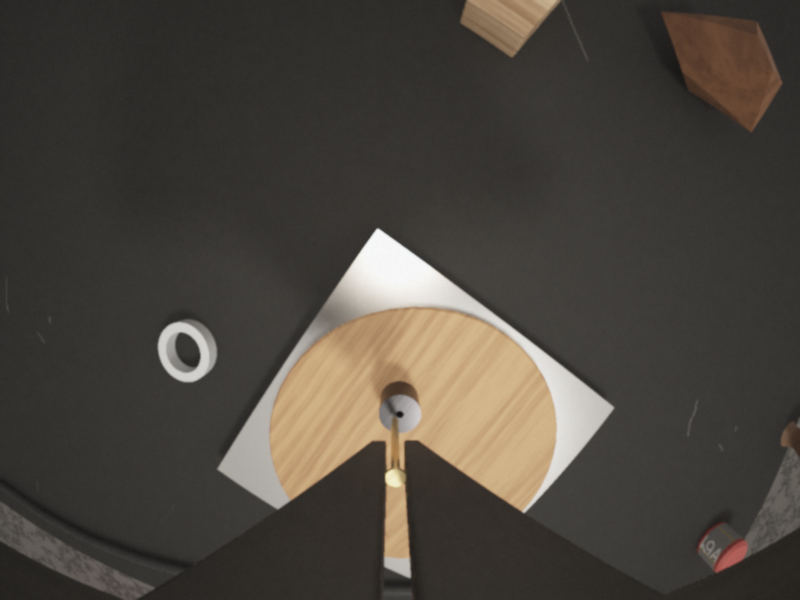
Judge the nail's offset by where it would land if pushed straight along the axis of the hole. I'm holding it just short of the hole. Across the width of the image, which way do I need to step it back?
To the right.
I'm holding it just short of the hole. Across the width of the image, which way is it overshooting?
To the left.
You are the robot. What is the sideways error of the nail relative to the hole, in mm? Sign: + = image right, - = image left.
-1.5 mm
